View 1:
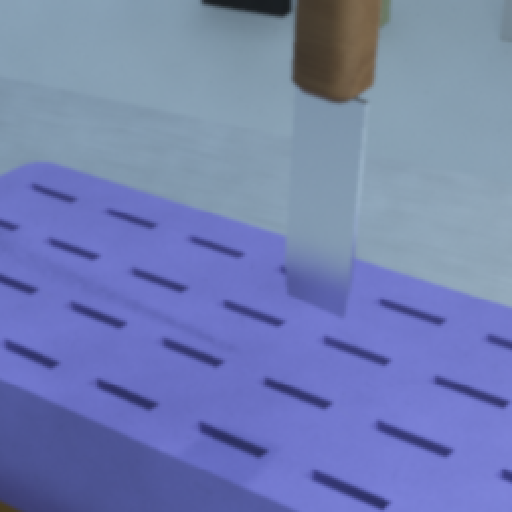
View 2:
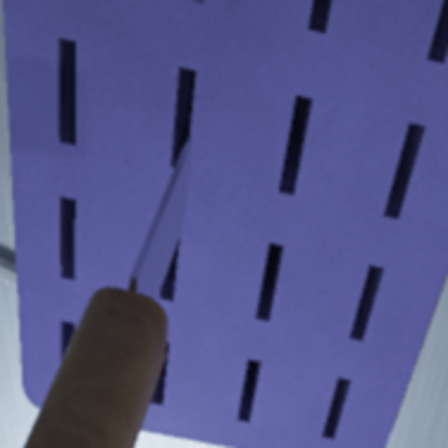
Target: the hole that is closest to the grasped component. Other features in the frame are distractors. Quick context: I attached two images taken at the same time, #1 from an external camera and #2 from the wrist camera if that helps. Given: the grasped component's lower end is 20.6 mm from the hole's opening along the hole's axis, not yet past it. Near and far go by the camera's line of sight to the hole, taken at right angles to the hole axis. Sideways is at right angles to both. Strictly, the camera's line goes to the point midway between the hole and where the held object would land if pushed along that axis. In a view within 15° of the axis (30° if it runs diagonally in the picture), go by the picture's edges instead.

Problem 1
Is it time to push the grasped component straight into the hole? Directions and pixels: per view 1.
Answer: No. Swing the grasped component's rear end 4.7 degrees further from the camera, pivoting on its leading end. Shift the grasped component 4.0 mm to the left and 1.9 mm nearer to the camera. Then push it straight in.
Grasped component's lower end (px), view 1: (315, 305)
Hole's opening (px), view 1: (294, 392)
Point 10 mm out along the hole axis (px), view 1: (295, 353)
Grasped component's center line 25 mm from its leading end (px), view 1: (323, 201)
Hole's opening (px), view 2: (182, 121)
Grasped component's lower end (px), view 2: (187, 177)
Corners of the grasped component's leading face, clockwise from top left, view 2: (190, 137), (193, 138), (184, 215), (182, 214)
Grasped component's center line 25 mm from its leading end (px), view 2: (161, 246)
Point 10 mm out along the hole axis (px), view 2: (176, 139)
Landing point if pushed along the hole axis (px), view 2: (200, 136)
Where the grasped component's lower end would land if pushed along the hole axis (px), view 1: (312, 388)
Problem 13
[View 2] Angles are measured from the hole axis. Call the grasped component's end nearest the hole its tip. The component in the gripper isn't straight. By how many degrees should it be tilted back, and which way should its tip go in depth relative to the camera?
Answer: 4.7°, tip away from the camera
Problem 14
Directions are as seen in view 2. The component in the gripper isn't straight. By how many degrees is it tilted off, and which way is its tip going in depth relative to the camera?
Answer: 4.7°, tip toward the camera
